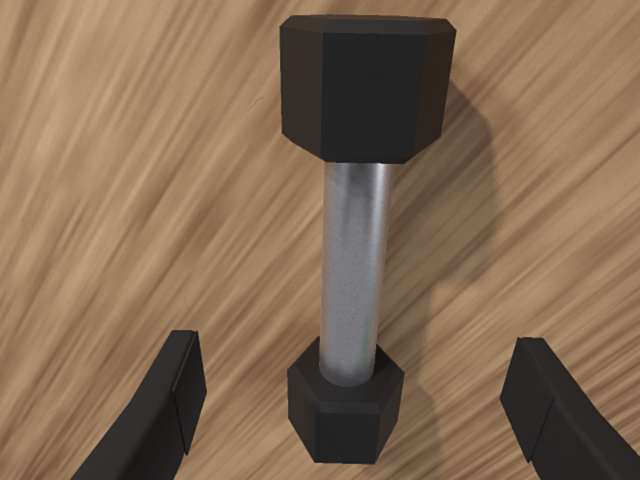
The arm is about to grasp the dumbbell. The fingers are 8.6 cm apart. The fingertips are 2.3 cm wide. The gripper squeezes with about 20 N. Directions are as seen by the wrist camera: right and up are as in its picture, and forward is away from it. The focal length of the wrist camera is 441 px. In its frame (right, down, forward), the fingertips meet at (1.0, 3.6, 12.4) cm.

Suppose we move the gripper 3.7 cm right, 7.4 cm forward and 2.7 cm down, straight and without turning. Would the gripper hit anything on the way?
Yes.

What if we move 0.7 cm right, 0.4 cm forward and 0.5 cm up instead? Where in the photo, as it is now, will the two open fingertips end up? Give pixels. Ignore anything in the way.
(230, 340) and (526, 347)

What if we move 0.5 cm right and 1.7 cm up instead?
(220, 301) and (525, 307)
